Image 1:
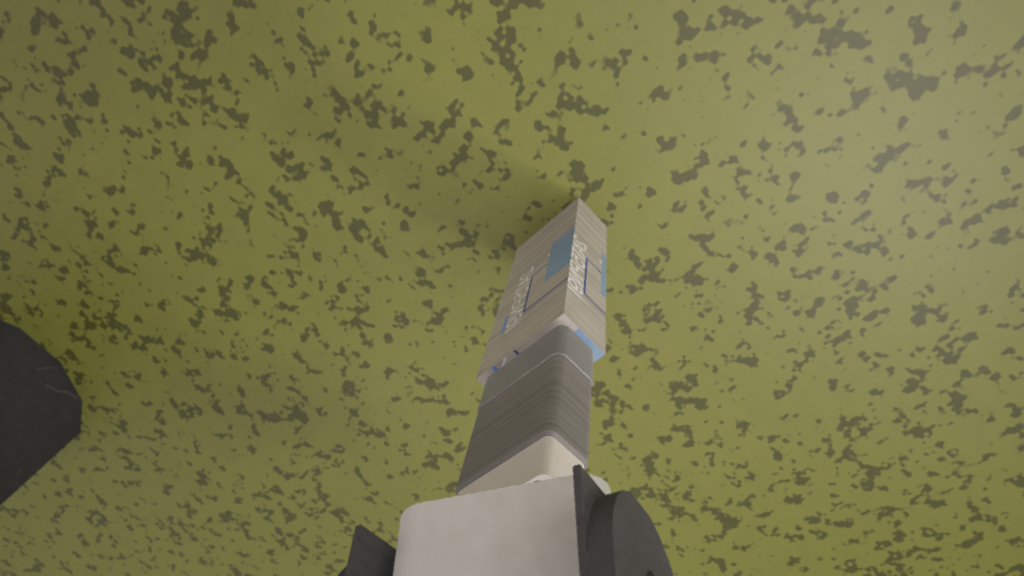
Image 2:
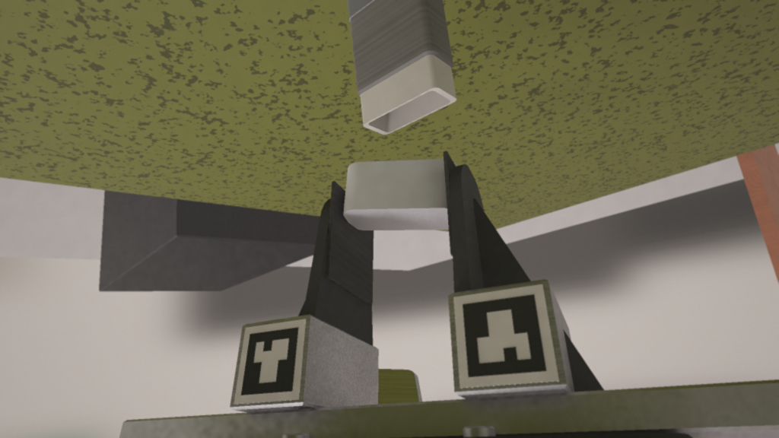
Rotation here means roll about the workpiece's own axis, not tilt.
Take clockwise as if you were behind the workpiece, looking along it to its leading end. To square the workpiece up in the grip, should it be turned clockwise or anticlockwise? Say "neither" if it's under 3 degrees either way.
Anticlockwise
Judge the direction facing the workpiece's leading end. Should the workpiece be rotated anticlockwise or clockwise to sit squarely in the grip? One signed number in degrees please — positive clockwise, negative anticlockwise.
15
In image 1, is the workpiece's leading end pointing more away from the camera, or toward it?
Away
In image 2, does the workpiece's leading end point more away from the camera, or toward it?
Away
